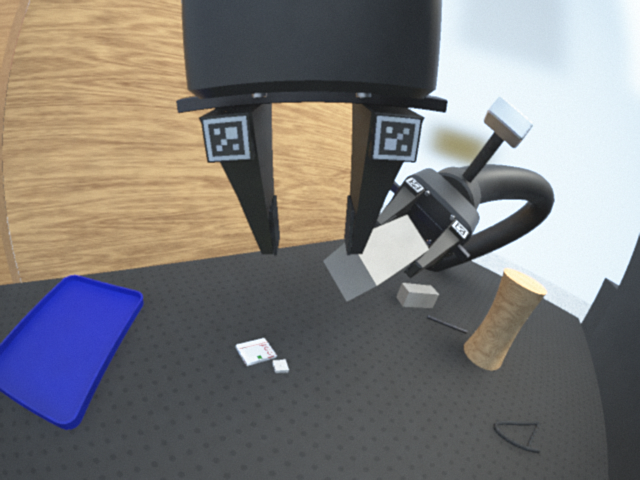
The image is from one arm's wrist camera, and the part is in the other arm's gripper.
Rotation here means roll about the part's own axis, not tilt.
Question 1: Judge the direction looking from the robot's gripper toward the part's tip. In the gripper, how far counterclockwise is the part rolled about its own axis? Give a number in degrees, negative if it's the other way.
+11

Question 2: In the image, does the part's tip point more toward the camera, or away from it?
toward

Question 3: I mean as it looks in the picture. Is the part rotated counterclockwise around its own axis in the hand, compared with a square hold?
no

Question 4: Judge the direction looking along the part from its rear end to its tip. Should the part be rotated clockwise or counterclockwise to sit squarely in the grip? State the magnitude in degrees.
11 deg clockwise
